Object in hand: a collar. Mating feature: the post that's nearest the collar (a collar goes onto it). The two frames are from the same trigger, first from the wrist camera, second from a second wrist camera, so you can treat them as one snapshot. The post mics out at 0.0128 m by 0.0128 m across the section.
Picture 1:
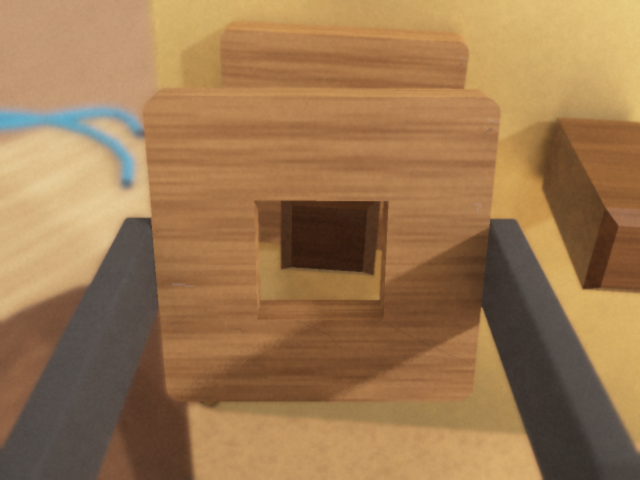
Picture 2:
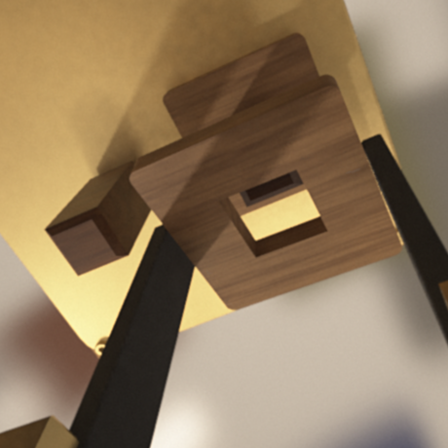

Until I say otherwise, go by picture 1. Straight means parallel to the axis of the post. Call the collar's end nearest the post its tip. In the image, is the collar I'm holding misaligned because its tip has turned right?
No
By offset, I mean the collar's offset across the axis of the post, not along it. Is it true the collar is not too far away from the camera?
Yes
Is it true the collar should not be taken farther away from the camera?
No
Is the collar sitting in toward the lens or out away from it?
in
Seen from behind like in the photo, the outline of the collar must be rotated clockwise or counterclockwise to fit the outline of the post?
clockwise
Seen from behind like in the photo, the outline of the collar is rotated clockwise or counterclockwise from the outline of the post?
counterclockwise
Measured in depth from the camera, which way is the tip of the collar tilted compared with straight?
Away from the camera
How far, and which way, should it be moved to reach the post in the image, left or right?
1 mm right
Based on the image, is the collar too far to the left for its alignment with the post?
Yes
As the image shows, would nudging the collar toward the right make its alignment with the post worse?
No
